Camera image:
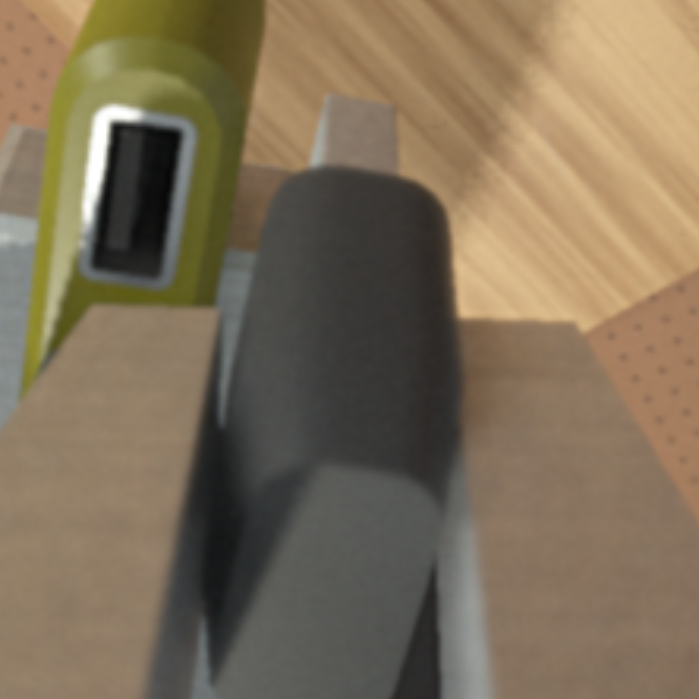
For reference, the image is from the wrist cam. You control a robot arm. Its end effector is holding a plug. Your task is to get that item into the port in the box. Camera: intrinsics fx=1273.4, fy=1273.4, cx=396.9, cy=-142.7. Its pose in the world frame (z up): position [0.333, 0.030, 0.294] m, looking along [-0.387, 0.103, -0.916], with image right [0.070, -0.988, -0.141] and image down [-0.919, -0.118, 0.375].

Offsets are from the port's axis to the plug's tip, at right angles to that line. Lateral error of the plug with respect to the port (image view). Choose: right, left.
Right
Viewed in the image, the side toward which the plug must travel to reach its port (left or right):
Left
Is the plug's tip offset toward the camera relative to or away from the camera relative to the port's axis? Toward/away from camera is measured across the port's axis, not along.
toward
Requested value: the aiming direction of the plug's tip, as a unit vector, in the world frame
[-0.06, 0.15, -0.99]
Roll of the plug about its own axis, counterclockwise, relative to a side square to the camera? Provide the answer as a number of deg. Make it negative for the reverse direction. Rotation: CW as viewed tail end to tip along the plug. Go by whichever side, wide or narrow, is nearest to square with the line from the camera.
-10
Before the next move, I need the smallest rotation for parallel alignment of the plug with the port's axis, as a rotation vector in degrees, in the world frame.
[-1, -3, 0]
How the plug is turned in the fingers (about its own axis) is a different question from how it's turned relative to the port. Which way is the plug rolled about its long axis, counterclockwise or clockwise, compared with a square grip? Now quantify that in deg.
10 degrees clockwise
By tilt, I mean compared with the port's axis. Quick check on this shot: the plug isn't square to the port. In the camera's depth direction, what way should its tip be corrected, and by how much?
Toward the camera, 3°
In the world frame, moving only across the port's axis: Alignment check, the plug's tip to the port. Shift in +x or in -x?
-x
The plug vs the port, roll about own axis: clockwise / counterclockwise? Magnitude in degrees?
2 degrees clockwise
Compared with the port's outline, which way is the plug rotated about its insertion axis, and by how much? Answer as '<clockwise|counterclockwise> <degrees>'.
clockwise 2
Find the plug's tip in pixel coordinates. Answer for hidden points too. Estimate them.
x=342, y=178
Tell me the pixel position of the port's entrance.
x=135, y=200
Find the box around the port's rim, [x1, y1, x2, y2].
[88, 115, 185, 280]
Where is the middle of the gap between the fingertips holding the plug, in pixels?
x=331, y=397
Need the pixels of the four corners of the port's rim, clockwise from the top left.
x=108, y=115, x=185, y=128, x=161, y=280, x=88, y=269
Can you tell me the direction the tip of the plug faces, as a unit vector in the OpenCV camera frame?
[-0.02, -0.33, 0.94]
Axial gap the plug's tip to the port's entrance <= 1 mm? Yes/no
yes
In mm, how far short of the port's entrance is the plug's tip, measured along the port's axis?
0.5 mm
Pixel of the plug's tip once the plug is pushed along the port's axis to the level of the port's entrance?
x=342, y=173
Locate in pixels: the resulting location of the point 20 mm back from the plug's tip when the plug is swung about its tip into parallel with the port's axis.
x=327, y=430
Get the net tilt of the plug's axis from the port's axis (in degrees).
3
